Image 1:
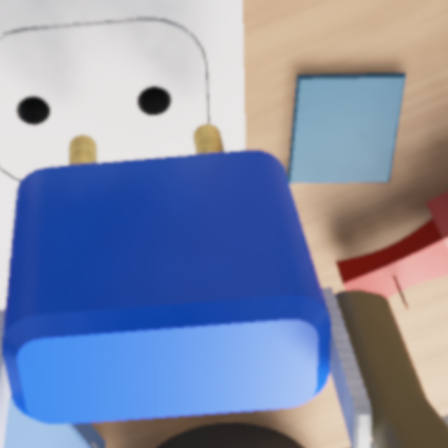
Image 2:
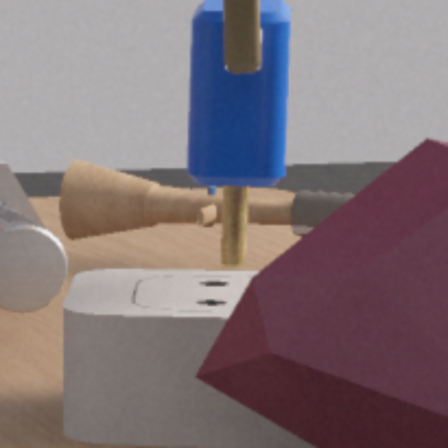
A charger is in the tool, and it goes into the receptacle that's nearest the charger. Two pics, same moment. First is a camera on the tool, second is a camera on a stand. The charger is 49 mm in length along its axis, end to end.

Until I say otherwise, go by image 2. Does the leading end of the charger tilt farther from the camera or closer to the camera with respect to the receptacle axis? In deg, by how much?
Closer, 1 deg
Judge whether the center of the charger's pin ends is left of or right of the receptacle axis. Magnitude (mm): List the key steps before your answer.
Leading end at [233, 258], receptacle at [212, 293]
Gap along the axis ≈ 5.4 mm
Pushed straight in, it lands at [233, 286]
Its miss has a component of 20.3 px right
Scale that way ≈ 5.5 px/mm
Offset = 20.3 / 5.5 = 3.7 mm
So: Right, 3.7 mm
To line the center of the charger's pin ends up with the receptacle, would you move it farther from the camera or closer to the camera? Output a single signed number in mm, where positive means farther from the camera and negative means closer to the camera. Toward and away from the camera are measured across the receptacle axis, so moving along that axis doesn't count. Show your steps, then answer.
Image 2: leading end at [233, 258], receptacle at [212, 293]
Image 1: leading end at [144, 139], receptacle at [93, 105]
Let g be the gap along the axis, d the offset away from image 2's camera, and s the offset to the right in image 2
s ≈ 3.7 mm
In image 2 it looks 6.7 mm out along the axis: 0.98 g + 0.19 d = 6.7
In image 1 it looks 7.9 mm across the axis (right is positive): 0.99 d + 0.13 s = 7.9
Solving: g = 5.4 mm, d = 7.5 mm
So: -7.5
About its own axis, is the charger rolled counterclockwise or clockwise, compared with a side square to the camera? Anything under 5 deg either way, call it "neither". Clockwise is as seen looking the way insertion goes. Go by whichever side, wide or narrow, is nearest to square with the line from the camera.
neither
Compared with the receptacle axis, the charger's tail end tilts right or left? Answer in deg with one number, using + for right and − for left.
1
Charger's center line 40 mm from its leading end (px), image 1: [163, 321]
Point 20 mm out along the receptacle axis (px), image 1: [92, 176]
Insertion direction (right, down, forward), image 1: [0.01, -0.52, 0.86]
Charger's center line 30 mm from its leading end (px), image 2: [239, 101]
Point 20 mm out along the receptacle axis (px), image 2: [213, 188]
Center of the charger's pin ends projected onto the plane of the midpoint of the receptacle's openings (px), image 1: [143, 121]
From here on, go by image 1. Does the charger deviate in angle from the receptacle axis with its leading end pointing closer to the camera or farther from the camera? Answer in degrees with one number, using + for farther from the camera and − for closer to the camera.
-1
